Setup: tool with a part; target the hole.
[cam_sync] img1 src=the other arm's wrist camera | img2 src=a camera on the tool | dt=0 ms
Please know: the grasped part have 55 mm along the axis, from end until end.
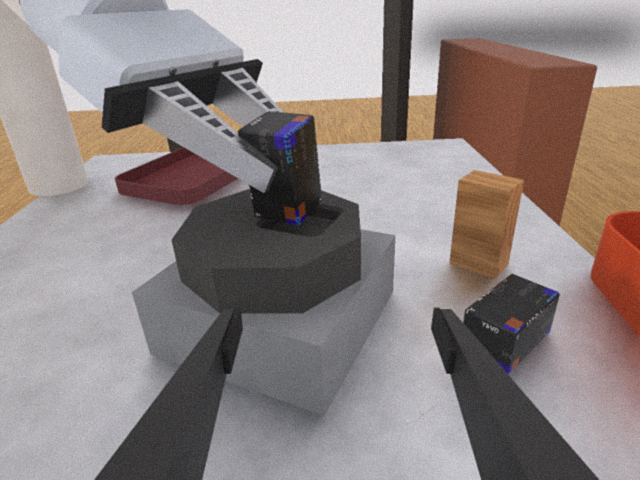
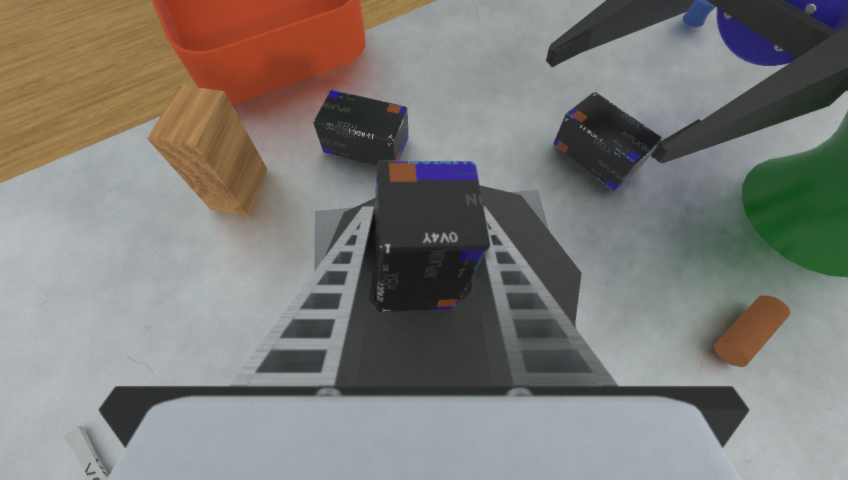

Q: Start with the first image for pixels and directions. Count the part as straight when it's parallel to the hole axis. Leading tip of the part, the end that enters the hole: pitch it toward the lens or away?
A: Toward the lens
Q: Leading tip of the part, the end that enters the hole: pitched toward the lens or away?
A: Away
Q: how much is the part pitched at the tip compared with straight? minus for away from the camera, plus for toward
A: -6.2°
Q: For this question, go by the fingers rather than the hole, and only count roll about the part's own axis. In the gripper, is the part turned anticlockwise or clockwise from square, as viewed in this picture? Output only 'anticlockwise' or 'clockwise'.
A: anticlockwise
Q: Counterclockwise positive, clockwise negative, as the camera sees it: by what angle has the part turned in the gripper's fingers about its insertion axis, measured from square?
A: 5.1°
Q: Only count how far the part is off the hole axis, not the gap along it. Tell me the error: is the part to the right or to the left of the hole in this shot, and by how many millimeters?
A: To the left, 6.9 millimeters
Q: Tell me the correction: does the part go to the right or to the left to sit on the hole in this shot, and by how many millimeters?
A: To the right, 6.9 millimeters
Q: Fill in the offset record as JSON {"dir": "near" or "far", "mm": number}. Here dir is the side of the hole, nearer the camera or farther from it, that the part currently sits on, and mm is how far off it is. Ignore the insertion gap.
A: {"dir": "far", "mm": 6.3}
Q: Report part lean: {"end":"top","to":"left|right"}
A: {"end":"top","to":"left"}
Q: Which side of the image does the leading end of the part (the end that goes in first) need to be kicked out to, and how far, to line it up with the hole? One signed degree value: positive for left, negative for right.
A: 3.1°
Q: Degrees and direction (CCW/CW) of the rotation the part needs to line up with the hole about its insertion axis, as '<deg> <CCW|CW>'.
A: 1.5 CCW
